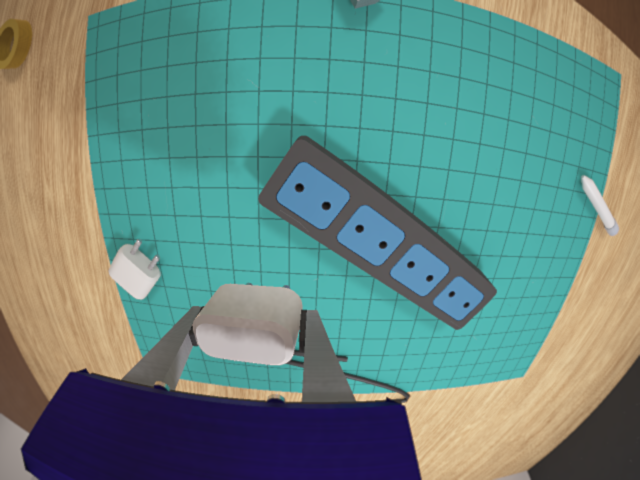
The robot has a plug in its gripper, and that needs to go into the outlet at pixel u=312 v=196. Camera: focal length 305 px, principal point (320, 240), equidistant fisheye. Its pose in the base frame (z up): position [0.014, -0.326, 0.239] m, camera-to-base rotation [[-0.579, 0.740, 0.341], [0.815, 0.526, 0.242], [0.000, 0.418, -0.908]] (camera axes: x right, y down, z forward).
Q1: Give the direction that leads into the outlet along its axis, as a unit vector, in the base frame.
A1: [0.00, 0.00, -1.00]
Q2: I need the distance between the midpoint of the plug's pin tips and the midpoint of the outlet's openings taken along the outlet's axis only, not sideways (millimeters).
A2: 45
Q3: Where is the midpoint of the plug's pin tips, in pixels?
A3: (267, 287)
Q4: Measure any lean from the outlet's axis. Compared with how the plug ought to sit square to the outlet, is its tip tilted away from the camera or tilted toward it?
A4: Away from the camera
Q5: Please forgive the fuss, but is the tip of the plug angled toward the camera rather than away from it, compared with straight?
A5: No
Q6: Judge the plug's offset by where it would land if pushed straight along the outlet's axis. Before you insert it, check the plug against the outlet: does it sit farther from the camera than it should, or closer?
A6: Farther
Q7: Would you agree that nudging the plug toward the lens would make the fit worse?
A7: No
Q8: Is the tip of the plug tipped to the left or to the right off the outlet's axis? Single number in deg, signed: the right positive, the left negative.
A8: 6
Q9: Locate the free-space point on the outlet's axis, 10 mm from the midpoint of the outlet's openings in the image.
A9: (312, 202)
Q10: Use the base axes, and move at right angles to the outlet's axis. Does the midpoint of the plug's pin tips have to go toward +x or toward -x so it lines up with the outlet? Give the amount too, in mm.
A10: 39 mm -x
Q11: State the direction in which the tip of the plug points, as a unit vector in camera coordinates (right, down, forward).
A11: [0.09, -0.34, 0.94]
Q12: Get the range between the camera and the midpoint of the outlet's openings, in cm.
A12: 17.7 cm
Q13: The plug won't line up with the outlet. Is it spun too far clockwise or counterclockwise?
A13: It's spun 35° too far counterclockwise.
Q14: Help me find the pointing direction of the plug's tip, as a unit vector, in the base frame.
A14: [0.02, 0.12, -0.99]
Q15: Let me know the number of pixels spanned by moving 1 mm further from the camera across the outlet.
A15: 1.6
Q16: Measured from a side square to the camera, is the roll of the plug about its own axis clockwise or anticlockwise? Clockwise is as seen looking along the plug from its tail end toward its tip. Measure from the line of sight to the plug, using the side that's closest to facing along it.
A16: anticlockwise
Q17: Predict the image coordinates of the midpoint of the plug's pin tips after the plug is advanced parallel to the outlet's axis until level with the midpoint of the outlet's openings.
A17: (278, 247)
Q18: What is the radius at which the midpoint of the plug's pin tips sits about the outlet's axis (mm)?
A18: 39
